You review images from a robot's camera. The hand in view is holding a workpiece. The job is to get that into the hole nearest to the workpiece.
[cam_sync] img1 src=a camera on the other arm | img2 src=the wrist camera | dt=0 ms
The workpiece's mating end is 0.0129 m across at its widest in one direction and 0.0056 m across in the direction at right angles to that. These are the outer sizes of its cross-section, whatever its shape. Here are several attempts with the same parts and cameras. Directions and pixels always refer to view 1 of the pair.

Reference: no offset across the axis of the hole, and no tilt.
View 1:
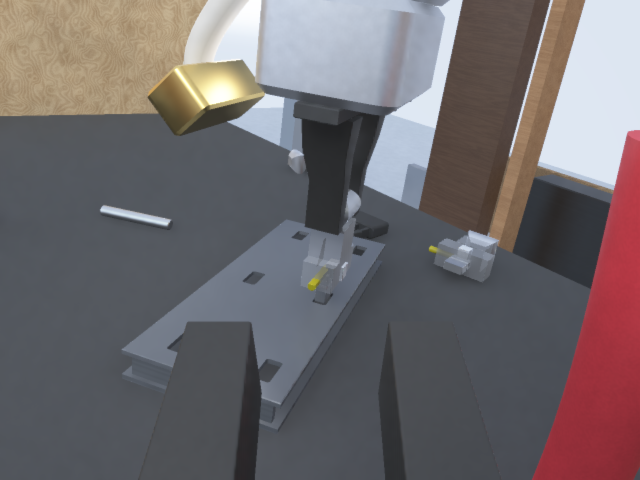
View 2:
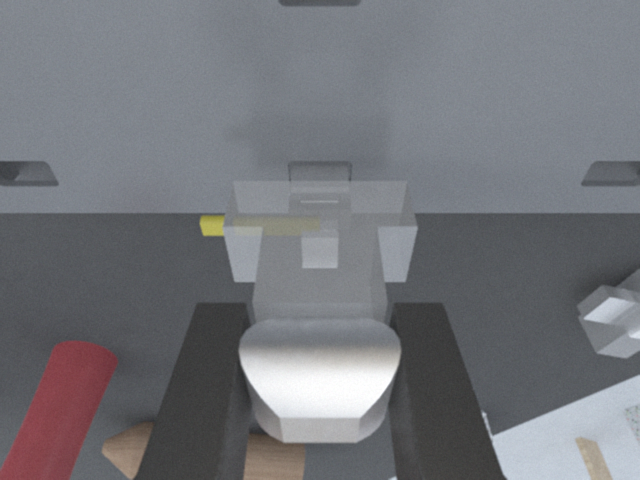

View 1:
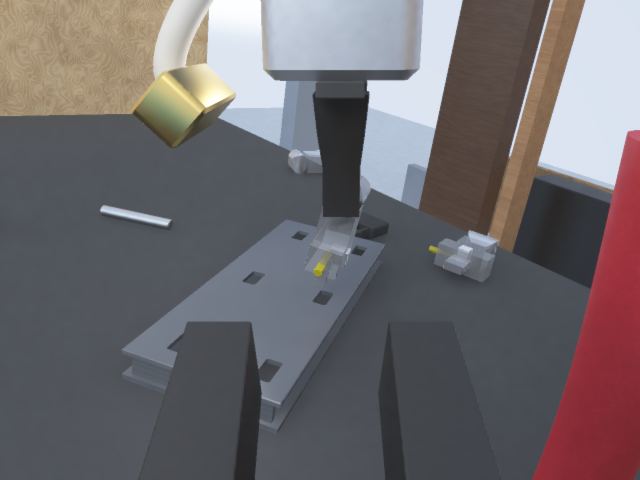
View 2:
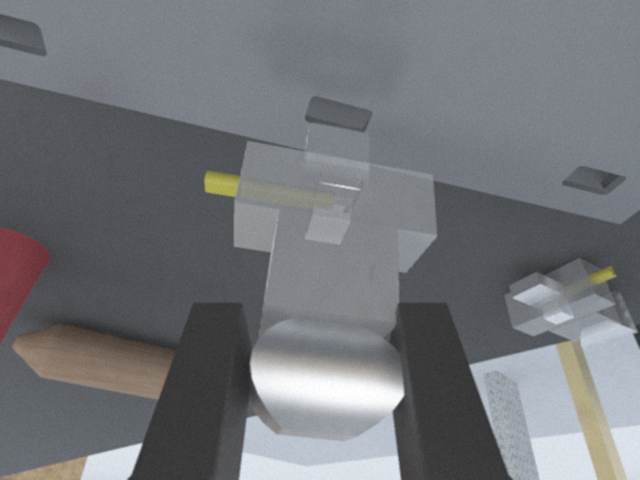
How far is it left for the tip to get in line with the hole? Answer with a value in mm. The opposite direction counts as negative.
-1.9

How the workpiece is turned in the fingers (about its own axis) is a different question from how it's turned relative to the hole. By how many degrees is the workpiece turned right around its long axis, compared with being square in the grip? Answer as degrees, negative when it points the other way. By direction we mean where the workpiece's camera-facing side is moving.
-10

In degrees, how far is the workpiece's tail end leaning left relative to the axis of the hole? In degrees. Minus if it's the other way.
-7
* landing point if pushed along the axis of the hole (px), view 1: (319, 297)
